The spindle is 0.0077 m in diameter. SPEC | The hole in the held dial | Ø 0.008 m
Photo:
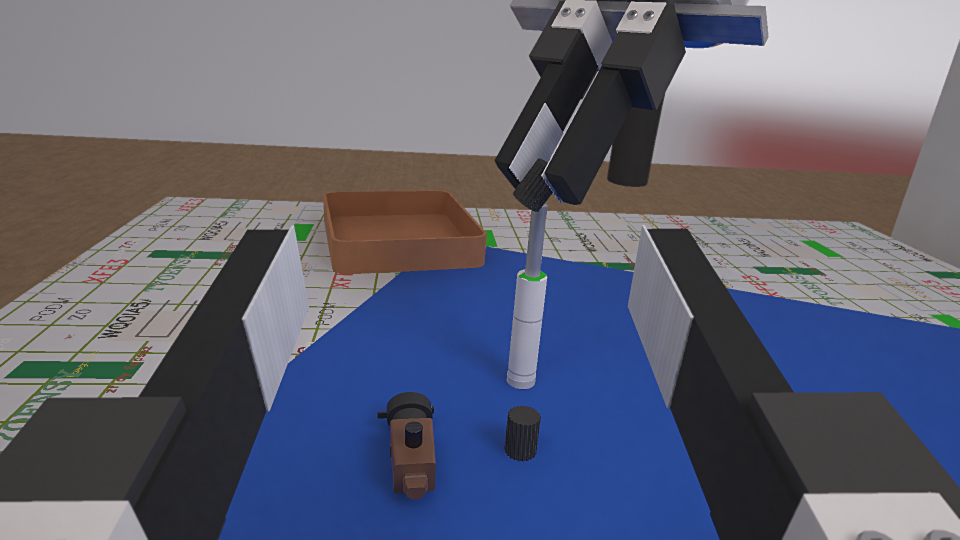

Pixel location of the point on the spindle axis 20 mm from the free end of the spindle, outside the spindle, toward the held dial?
[544, 164]

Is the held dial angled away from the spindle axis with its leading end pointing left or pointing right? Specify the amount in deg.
30.5° left

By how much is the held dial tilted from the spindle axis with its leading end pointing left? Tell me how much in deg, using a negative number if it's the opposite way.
30.5

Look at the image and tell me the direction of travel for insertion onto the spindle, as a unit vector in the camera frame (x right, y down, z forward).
[-0.07, 0.92, 0.38]

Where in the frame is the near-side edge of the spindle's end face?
[539, 207]

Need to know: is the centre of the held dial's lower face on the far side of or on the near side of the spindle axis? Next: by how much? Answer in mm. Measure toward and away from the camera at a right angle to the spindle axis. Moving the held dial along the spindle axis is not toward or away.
12 mm to the near side

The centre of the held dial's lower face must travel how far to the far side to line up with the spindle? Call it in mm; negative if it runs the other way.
12

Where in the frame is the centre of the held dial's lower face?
[525, 202]

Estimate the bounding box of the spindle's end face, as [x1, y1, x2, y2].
[532, 202, 547, 207]

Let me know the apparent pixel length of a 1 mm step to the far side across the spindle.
0.6

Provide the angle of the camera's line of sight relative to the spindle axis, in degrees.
74.5

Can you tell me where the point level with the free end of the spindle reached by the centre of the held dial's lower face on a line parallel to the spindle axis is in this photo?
[524, 210]

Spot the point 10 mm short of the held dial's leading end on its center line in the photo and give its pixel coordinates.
[538, 185]

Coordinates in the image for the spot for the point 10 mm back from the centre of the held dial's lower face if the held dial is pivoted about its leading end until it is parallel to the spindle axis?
[527, 181]

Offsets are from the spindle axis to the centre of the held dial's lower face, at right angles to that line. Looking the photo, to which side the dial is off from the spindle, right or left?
Left

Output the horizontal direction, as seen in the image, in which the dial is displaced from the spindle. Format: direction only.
left

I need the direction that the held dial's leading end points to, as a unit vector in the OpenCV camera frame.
[-0.56, 0.74, 0.37]

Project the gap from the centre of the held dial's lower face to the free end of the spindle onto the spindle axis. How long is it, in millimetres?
4 mm

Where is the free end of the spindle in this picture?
[539, 204]

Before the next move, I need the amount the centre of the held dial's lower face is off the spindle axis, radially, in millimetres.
13
